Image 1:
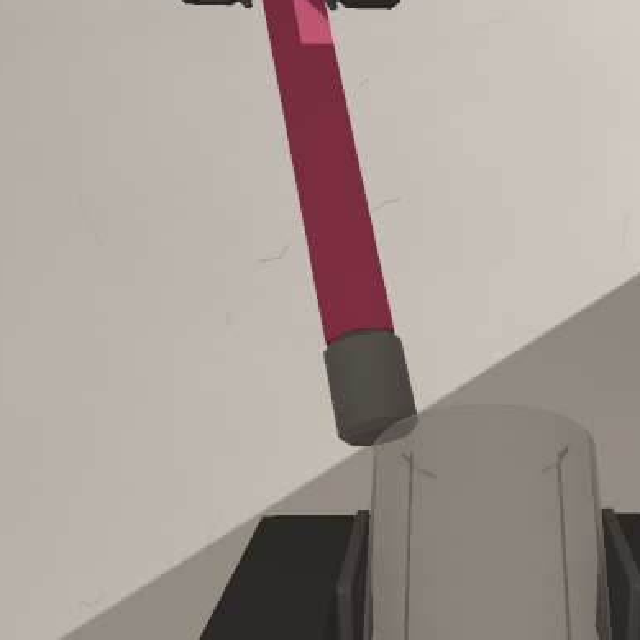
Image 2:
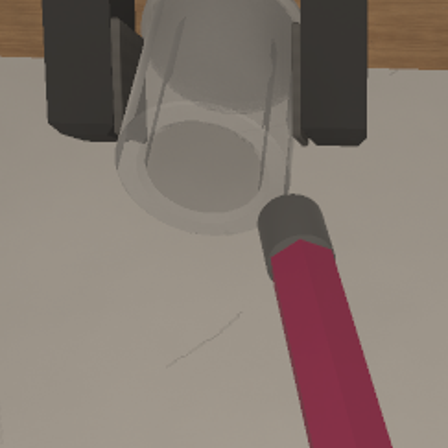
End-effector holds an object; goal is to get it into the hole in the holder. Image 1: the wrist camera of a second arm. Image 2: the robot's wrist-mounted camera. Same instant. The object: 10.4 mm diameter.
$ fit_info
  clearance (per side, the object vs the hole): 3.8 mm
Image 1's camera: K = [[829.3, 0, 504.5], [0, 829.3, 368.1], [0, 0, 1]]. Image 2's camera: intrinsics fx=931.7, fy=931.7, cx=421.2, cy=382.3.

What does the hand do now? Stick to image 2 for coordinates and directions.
Tilt the object's back end 10.3 degrees left and 11.9 degrees away from the camera, pivoting on its leading end. Shift the object 14.0 mm left. Then push it straight in.

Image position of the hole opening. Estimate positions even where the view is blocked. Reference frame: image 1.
(484, 450)

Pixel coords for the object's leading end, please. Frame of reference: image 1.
(380, 436)

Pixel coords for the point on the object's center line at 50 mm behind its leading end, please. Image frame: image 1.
(315, 110)

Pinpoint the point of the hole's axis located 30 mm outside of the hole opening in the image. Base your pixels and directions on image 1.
(481, 247)

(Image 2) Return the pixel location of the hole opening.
(203, 174)

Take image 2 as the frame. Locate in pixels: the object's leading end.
(289, 219)

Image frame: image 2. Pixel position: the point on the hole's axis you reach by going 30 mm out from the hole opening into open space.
(177, 321)

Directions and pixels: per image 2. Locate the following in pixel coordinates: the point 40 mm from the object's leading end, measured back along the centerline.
(334, 390)

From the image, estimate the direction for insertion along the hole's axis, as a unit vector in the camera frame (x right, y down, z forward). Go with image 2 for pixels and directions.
[-0.02, -0.80, 0.60]

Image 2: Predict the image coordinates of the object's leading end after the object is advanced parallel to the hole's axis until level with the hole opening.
(291, 201)

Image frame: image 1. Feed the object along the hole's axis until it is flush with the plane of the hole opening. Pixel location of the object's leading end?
(378, 466)

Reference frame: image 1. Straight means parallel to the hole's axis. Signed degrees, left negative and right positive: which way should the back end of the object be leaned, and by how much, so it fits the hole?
+12.8°

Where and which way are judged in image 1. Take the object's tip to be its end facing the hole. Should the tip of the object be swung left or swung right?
It should be swung left.
